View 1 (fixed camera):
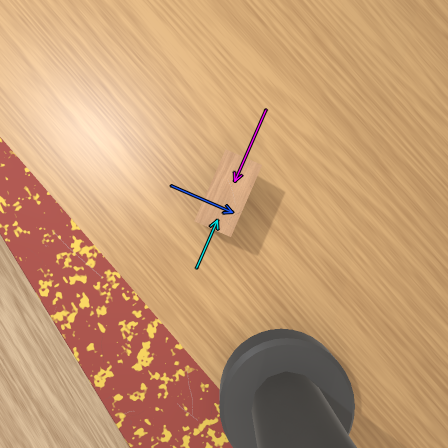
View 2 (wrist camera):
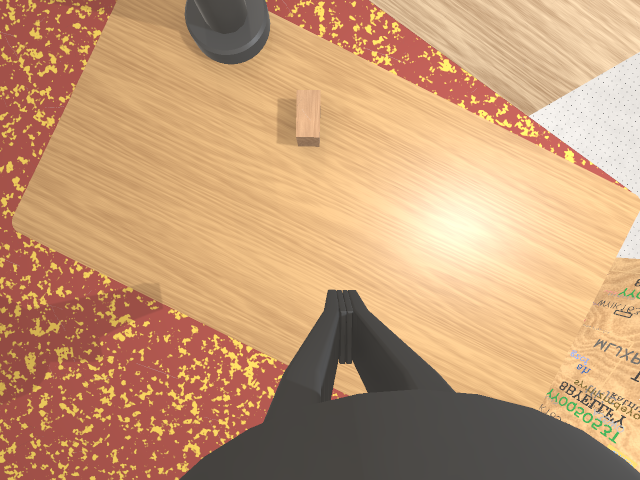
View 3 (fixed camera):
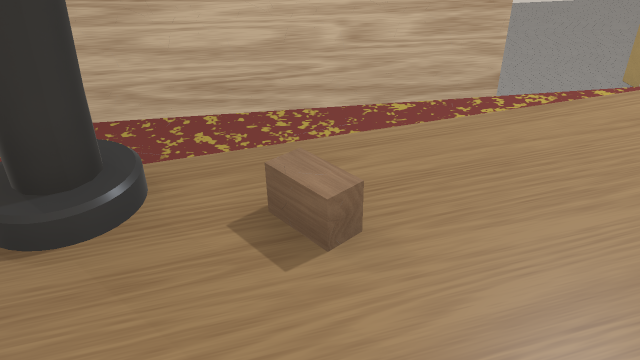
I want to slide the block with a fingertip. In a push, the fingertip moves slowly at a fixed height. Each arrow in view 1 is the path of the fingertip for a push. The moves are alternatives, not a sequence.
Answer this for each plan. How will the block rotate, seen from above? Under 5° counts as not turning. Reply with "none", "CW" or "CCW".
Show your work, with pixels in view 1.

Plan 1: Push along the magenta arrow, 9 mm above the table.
Center of mass: (227, 196)
Path: (265, 109) to (234, 181)
The line of the push goes through the center of mass.
That leaves almost no lever to turn it.
Answer: none

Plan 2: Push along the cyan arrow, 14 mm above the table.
Center of mass: (227, 196)
Path: (196, 268) to (217, 220)
The line of the push goes through the center of mass.
That leaves almost no lever to turn it.
Answer: none
